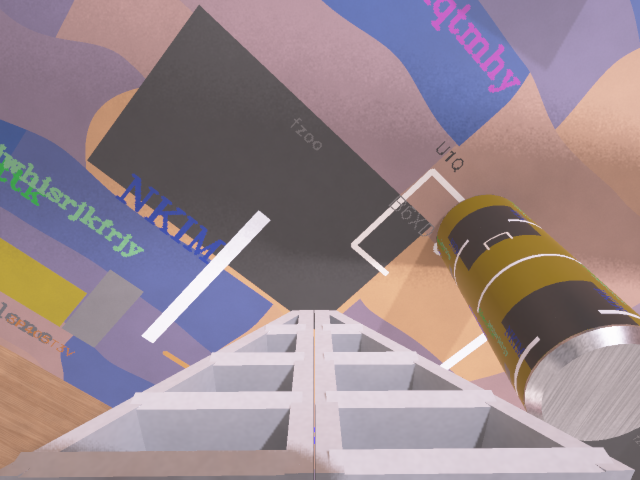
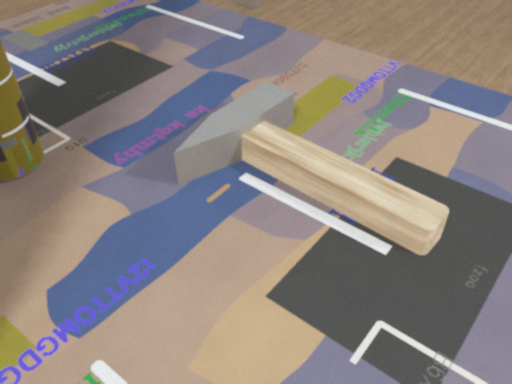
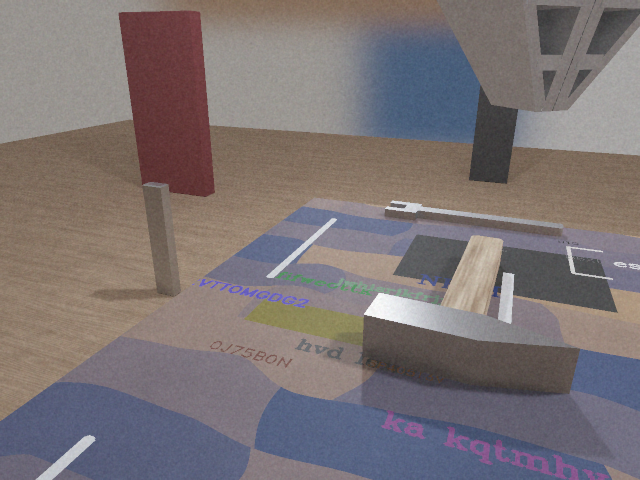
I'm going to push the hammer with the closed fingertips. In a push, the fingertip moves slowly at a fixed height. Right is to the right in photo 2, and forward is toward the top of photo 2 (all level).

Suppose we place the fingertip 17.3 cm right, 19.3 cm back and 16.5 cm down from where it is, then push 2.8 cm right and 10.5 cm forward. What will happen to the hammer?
It slides, and turns counterclockwise by about 50° (seen from above).
